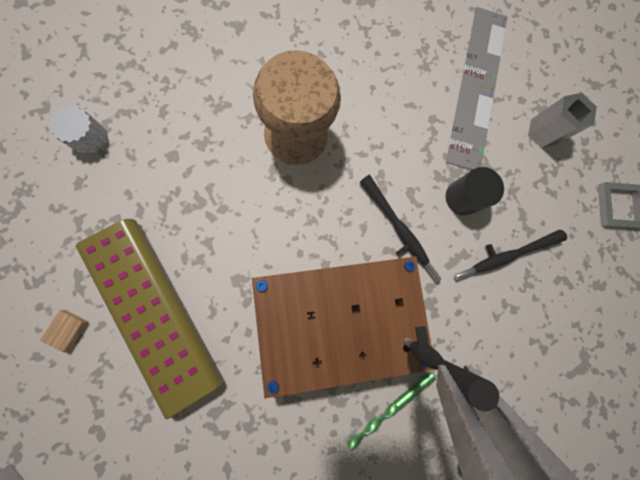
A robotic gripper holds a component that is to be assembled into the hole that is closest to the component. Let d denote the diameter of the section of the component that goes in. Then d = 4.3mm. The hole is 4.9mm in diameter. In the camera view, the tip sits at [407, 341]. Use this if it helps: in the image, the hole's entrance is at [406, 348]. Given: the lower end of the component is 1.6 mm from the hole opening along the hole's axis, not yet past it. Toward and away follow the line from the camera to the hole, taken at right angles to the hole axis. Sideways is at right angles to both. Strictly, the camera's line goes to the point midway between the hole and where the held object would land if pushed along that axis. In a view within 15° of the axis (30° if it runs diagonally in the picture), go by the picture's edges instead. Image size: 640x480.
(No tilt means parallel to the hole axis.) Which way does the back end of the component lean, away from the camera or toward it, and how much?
Toward the camera, 5 degrees.
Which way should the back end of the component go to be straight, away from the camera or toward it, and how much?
Away from the camera, 5 degrees.
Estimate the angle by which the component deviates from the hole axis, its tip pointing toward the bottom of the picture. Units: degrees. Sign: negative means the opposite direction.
-3
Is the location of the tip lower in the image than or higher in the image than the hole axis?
higher
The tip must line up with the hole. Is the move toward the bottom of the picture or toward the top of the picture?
down
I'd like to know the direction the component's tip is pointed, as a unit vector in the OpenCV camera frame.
[0.01, 0.13, 0.99]
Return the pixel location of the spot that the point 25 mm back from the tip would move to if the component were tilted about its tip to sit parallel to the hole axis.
[425, 350]
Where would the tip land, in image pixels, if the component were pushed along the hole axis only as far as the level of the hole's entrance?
[406, 341]
